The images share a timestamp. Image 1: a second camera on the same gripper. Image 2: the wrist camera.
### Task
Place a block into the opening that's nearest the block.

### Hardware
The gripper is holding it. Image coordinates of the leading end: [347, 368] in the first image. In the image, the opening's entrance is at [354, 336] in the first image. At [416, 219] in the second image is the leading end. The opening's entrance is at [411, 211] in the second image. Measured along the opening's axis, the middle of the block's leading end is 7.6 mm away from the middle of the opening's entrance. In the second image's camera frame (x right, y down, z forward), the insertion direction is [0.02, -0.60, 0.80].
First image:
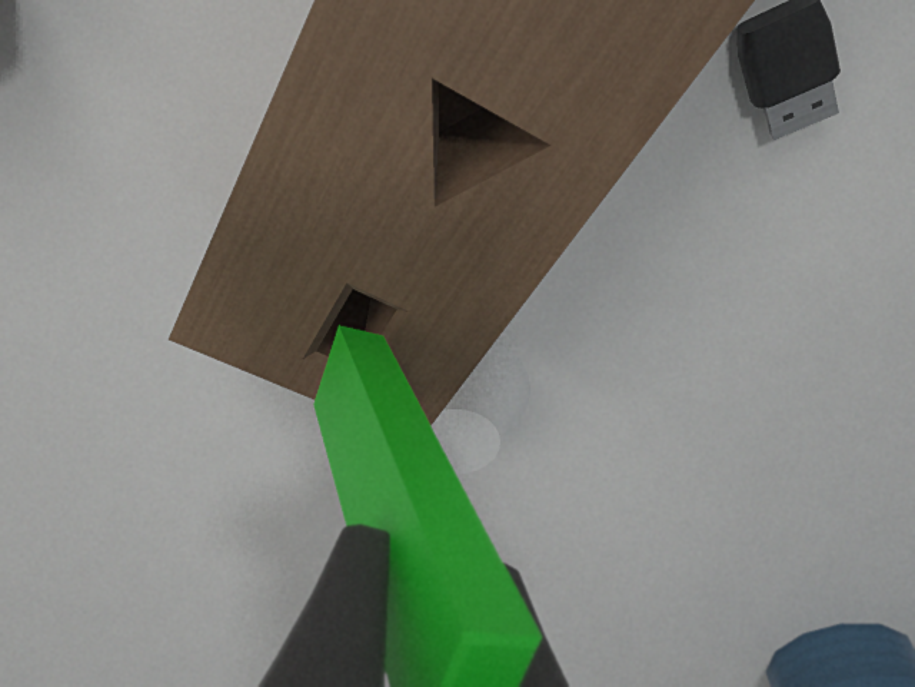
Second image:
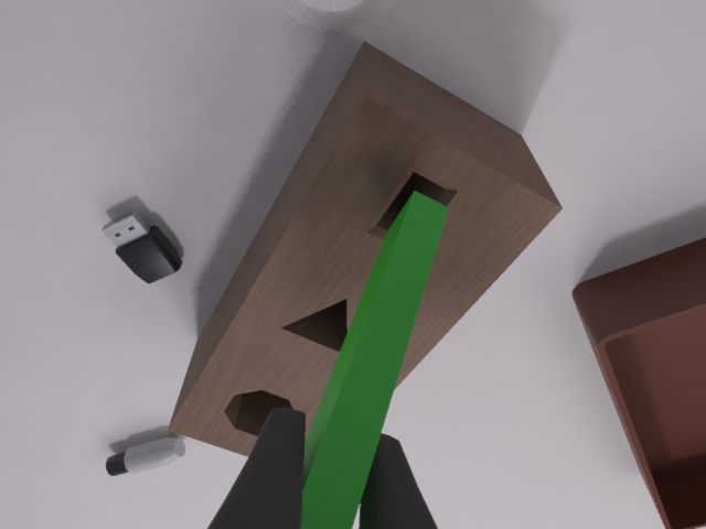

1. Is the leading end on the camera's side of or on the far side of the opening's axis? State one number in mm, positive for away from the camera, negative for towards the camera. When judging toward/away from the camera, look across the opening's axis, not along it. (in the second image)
-2.1
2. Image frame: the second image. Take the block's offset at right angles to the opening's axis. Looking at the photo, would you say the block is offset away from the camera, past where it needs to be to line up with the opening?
No
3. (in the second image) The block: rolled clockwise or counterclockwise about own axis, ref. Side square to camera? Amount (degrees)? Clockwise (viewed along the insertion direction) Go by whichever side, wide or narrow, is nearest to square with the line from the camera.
clockwise, 11°
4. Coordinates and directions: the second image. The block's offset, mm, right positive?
1.2 mm
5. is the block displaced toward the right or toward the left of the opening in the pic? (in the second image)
toward the right
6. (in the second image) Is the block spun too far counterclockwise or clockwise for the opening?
Counterclockwise
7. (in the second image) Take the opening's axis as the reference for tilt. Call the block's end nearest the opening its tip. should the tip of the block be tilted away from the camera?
yes
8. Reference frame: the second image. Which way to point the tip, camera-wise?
Away from the camera.
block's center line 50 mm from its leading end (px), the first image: [405, 519]
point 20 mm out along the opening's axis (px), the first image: [342, 401]
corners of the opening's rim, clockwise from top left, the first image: [351, 294], [396, 314], [357, 375], [314, 357]
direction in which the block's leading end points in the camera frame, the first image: [-0.28, -0.40, 0.87]
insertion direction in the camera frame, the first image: [0.02, -0.60, 0.80]
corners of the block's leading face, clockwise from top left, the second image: [416, 191], [445, 206], [416, 244], [390, 231]
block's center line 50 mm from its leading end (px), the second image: [355, 393]
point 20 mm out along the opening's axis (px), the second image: [417, 256]
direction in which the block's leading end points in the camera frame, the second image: [0.31, -0.73, 0.61]
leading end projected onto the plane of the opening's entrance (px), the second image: [414, 203]
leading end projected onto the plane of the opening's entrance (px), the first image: [351, 345]
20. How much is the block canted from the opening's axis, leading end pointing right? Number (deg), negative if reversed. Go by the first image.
-14
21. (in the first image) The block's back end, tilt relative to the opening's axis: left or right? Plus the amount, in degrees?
right, 14°
